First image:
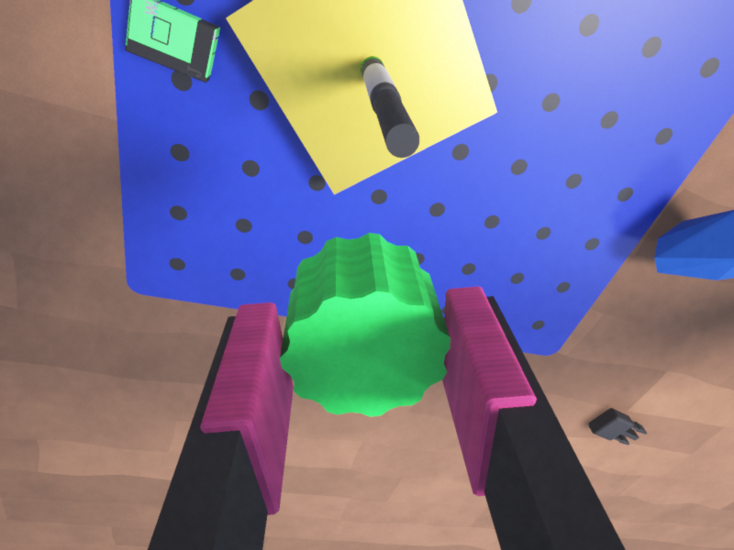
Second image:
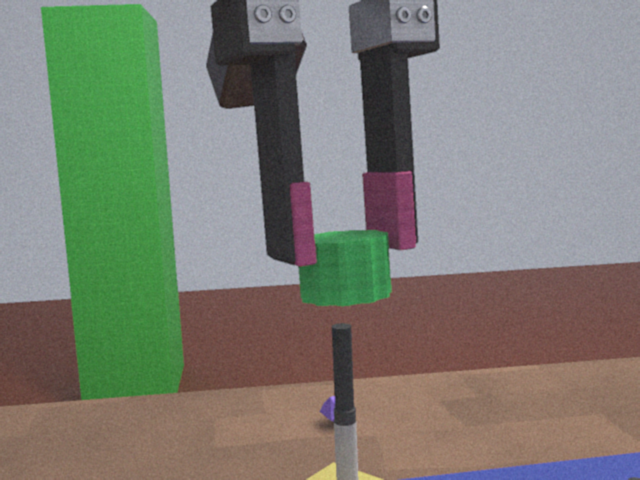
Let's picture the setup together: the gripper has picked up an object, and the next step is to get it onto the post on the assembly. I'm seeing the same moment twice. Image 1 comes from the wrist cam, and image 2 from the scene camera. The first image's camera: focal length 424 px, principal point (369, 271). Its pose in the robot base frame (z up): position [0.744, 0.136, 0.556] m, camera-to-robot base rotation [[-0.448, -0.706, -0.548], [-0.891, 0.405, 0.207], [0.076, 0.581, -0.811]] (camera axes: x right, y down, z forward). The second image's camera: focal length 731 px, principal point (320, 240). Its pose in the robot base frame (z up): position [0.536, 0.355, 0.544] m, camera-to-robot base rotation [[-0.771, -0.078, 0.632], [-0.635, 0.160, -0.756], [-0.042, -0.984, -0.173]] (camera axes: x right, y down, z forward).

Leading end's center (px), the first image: (361, 295)
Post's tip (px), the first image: (402, 141)
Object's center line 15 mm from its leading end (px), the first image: (365, 339)
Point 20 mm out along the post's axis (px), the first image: (417, 176)
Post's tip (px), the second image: (341, 326)
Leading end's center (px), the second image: (345, 295)
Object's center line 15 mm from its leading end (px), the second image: (342, 253)
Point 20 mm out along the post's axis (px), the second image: (339, 276)
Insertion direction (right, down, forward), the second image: [0.04, 0.98, 0.17]
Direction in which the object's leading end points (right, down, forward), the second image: [0.07, 0.99, 0.13]
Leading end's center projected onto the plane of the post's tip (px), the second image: (348, 350)
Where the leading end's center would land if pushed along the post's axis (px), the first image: (357, 248)
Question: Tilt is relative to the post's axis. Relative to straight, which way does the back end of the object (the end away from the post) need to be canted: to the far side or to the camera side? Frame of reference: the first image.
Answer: Far side
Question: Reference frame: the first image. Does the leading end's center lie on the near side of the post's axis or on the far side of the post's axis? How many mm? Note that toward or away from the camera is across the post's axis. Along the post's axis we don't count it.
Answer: Far side, 25.7 mm
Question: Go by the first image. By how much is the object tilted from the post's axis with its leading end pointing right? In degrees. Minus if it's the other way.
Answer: 0
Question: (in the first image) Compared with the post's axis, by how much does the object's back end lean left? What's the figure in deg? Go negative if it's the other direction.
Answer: 0
